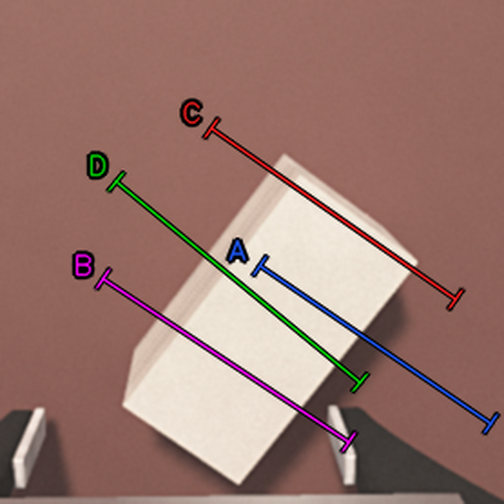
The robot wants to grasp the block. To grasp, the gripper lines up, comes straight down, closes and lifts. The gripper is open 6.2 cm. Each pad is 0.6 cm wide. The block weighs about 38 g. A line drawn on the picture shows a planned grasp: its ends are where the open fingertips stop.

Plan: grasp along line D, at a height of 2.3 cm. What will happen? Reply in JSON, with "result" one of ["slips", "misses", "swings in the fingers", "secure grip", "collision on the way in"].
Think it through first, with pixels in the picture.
Open fingertips: [116, 181] and [360, 382]
Way in: clear.
The fingers overlap it by 0.5 cm from their tips.
Width at the pads: 2.7 cm
Once gripped, the pads press on it head-on.
Weight: about 38 g
Center of mass: [262, 310], 0.3 cm horizontally from the middle of where it's gripped
The pads can hold that.
Answer: {"result": "secure grip"}
